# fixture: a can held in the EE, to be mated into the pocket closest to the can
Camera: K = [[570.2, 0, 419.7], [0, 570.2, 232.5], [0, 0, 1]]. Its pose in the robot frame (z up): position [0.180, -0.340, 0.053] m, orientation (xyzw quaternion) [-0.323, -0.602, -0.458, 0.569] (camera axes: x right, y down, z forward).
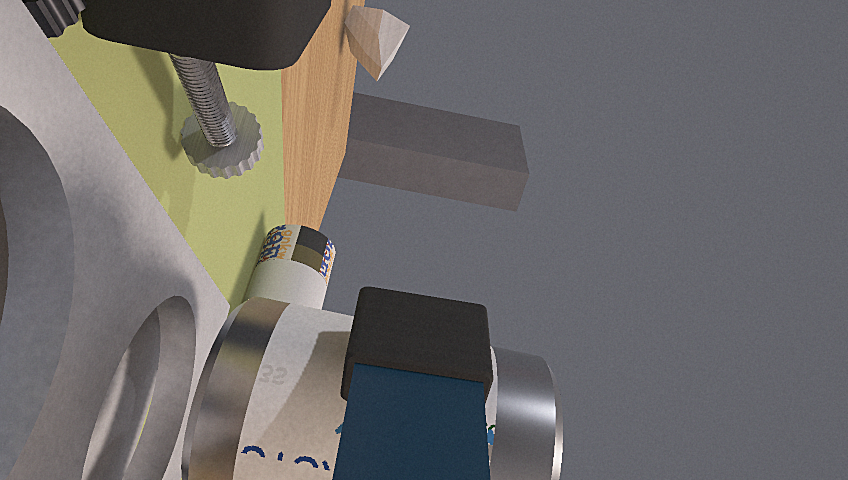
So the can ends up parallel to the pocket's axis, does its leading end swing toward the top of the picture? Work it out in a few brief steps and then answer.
Leading end at [220, 392]
50 mm back along its center line: [480, 446]
If it were straight, that would be at [480, 435]
The difference has a component of 10.4 px toward the bottom of the picture
At about 5.51 px/mm, that's 10.4 / 5.51 = 1.9 mm
Its back end leans asin(1.9 / 50) = 2° that way, so its leading end points toward the top of the picture
So: No

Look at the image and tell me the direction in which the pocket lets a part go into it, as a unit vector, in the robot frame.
[0.00, 0.00, -1.00]

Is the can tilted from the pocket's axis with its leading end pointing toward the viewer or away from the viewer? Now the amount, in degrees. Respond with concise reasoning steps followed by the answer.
Leading end at [220, 392]
50 mm back along its center line: [480, 446]
If it were straight, that would be at [480, 435]
The difference has a component of 1.3 px toward the viewer
At about 1.16 px/mm, that's 1.3 / 1.16 = 1.1 mm
Its back end leans asin(1.1 / 50) = 1° that way, so its leading end points away from the viewer
So: 1° away

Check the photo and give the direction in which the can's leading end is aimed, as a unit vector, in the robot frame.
[-0.04, 0.02, -1.00]

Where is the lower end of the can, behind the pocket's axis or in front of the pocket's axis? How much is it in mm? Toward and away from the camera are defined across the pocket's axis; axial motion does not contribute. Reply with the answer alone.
5.5 mm behind

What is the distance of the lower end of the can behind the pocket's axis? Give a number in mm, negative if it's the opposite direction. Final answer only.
5.5

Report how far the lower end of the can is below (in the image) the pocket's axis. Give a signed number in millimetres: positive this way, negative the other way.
-6.6

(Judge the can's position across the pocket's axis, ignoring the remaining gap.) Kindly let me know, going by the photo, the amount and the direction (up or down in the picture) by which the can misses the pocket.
Up, 6.6 mm

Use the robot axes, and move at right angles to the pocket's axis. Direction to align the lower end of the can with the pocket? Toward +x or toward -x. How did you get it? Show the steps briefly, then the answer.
Move toward the bottom of the picture ≈ 6.6 mm, along [1.00, 0.05, 0.00]
Move away from the viewer ≈ -5.5 mm, along [-0.05, 1.00, 0.00]
x: 6.6 × 1.0 + -5.5 × -0.05 = 6.9 mm
So: +x
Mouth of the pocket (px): [148, 420]
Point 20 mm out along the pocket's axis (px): [263, 439]
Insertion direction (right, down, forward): [-0.98, -0.18, -0.07]
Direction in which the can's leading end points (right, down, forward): [-0.98, -0.21, -0.03]
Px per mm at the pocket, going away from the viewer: 1.9
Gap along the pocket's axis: 9.6 mm
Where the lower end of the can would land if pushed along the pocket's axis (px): [169, 384]
